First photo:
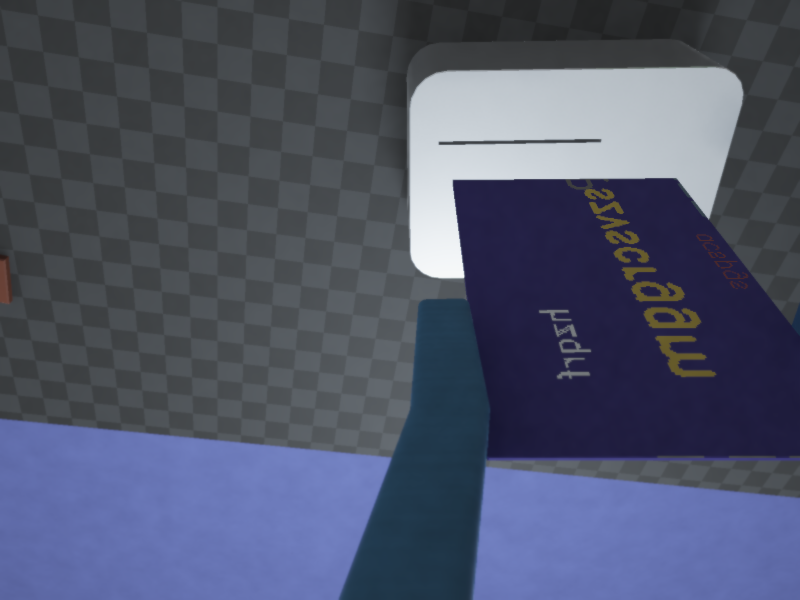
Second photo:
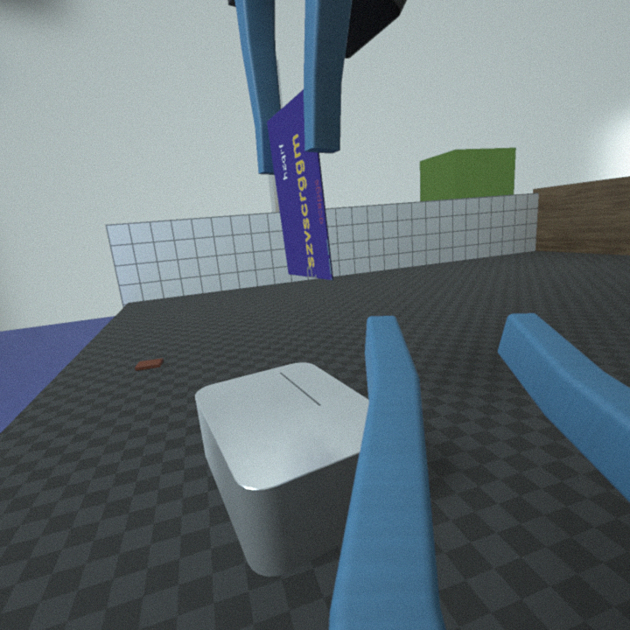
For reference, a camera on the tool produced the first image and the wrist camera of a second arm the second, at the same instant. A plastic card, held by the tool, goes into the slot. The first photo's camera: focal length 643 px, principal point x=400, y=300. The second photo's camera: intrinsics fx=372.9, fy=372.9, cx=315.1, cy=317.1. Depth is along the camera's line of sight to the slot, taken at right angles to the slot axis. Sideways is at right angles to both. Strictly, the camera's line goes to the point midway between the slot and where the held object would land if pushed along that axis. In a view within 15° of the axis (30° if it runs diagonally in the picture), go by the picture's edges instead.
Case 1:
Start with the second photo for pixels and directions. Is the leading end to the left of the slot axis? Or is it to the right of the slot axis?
right
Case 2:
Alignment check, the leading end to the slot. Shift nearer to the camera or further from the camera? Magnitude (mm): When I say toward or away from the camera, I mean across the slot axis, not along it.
nearer, 6.2 mm
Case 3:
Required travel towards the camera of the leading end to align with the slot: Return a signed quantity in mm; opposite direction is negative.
6.2
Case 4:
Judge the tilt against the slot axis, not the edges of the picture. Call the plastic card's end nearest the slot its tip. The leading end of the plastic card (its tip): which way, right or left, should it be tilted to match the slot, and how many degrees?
Left, 2°
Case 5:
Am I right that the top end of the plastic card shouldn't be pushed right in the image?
No
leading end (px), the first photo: x=563, y=180
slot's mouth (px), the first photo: x=519, y=142
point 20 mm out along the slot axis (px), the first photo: x=530, y=165
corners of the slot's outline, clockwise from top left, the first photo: x=441, y=141, x=598, y=138, x=598, y=142, x=441, y=145
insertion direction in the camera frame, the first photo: [-0.01, -0.56, 0.83]
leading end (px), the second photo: x=308, y=276
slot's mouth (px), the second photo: x=298, y=387
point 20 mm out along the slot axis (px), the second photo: x=294, y=354
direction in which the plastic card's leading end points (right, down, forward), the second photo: [0.12, 0.96, 0.23]
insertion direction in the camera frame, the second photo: [0.08, 0.97, 0.24]
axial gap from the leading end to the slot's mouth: 61.5 mm
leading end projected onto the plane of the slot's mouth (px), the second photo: x=317, y=380
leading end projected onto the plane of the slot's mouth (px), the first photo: x=520, y=102
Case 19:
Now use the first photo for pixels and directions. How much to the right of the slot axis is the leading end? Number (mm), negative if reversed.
5.8
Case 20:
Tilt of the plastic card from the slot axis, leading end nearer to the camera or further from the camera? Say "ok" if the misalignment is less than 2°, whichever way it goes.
ok
